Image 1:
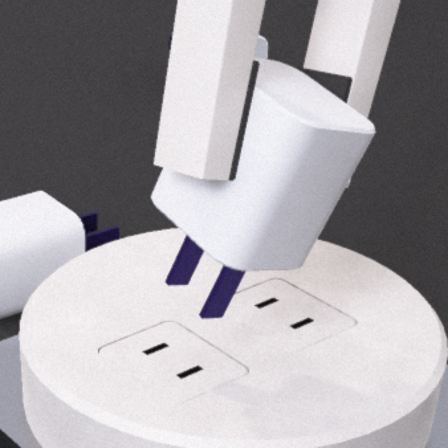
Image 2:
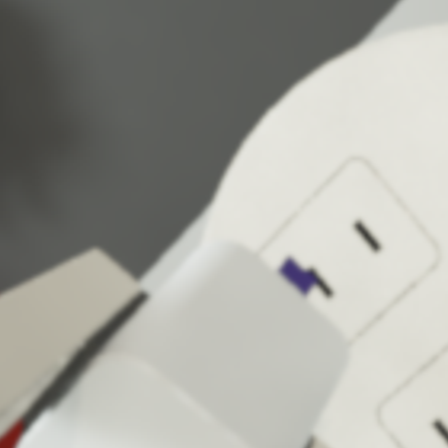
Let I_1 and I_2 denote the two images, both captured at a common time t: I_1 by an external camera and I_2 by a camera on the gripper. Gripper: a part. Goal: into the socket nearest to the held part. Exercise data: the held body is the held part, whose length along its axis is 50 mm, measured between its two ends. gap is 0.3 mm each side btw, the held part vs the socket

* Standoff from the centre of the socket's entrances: 18.5 mm
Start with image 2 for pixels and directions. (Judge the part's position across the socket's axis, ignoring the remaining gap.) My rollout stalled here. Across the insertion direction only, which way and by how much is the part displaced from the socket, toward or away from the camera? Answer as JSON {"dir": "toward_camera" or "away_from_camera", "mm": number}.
{"dir": "away_from_camera", "mm": 4.9}
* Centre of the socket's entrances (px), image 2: (343, 259)
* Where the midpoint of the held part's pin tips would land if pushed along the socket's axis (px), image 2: (323, 281)
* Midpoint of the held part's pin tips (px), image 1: (192, 300)
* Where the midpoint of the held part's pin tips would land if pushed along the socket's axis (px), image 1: (188, 370)
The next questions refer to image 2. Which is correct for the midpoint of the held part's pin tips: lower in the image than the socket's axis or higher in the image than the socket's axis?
Lower
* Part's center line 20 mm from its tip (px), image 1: (230, 222)
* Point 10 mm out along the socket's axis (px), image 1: (174, 323)
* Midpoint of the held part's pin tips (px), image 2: (279, 292)
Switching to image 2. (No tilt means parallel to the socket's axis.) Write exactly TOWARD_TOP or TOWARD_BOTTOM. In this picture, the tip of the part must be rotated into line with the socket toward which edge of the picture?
TOWARD_BOTTOM
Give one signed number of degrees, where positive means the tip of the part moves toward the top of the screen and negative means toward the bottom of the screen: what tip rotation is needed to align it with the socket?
-21
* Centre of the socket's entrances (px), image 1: (172, 360)
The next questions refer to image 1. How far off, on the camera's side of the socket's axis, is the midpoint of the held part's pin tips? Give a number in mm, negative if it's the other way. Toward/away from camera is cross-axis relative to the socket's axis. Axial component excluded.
4.1
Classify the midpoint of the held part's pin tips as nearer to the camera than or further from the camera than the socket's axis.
Nearer
